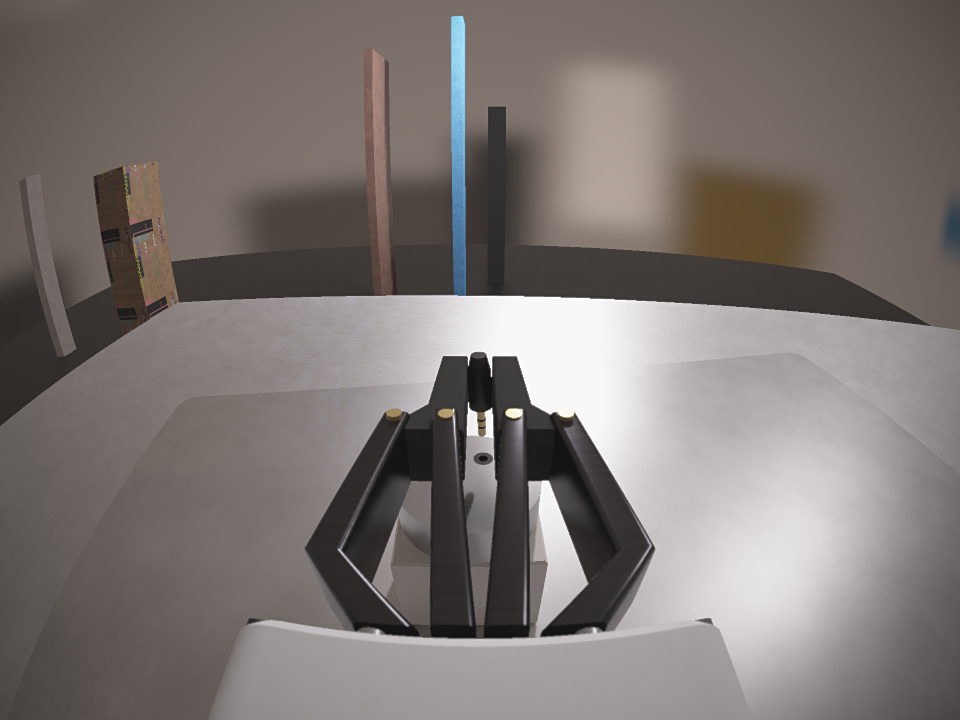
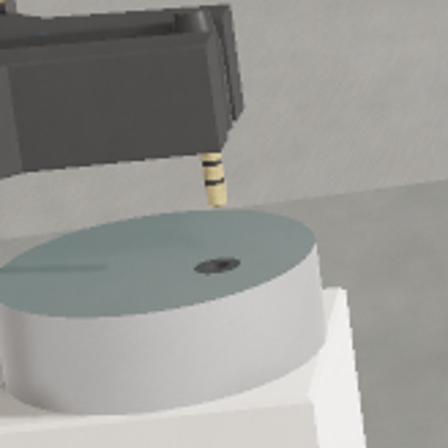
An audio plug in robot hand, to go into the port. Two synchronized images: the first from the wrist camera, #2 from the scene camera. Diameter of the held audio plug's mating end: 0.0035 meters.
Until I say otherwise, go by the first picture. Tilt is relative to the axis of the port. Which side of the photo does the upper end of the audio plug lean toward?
The left.
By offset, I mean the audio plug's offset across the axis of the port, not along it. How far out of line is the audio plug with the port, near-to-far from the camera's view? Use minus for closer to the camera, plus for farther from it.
+1 mm
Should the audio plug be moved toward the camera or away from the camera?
toward the camera
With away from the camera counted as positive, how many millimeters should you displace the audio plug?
-1 mm
